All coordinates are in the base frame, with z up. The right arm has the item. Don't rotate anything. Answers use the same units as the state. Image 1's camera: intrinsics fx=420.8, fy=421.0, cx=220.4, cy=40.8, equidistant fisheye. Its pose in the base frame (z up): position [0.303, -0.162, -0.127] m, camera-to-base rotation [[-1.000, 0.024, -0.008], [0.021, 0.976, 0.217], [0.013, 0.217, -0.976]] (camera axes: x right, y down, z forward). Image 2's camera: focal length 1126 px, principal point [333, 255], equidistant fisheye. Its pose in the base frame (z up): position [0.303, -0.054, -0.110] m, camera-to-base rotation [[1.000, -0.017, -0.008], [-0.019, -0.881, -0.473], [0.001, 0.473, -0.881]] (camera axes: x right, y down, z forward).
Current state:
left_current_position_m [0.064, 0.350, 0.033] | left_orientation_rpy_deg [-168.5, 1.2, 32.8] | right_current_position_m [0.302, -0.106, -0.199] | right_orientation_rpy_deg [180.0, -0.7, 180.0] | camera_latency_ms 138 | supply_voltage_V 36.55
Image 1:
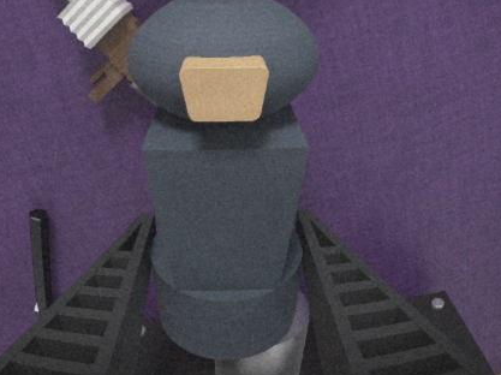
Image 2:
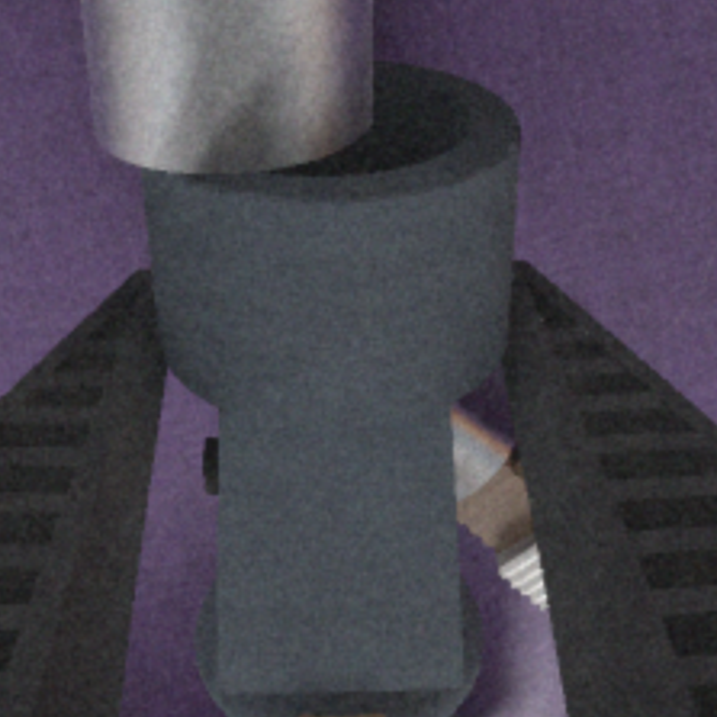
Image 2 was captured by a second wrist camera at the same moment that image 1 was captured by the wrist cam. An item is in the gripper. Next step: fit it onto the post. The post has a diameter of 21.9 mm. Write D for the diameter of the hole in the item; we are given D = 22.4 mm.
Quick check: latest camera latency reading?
138 ms
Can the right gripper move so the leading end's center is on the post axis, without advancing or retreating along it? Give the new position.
[0.295, -0.106, -0.199]
